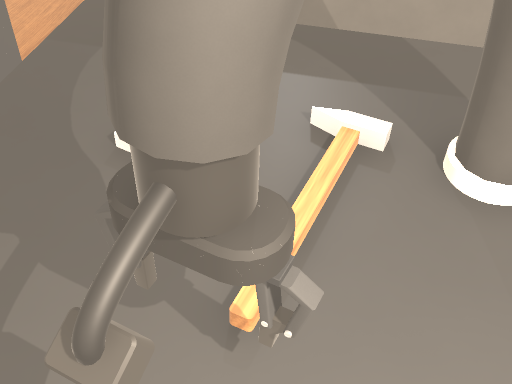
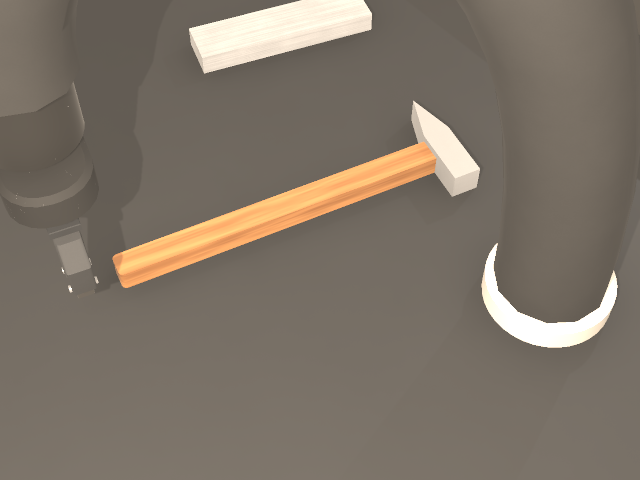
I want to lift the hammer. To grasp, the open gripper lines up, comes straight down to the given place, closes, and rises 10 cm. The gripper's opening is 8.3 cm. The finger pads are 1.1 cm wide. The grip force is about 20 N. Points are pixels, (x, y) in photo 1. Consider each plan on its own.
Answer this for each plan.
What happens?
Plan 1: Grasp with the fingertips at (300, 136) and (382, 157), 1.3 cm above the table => It's held firmly, and lifts cleanly.
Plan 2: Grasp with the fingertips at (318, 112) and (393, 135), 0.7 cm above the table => It slips out as the fingers close.
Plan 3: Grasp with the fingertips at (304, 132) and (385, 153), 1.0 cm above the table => It's held firmly, and lifts cleanly.
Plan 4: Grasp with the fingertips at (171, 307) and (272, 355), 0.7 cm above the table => The fingers miss it, and close on air.
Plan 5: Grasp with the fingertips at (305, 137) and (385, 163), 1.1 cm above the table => It's held firmly, and lifts cleanly.
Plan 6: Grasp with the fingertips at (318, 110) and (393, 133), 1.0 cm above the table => It slips out as the fingers close.
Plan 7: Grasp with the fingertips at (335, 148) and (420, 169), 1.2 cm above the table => A finger hits the hammer on the way in.
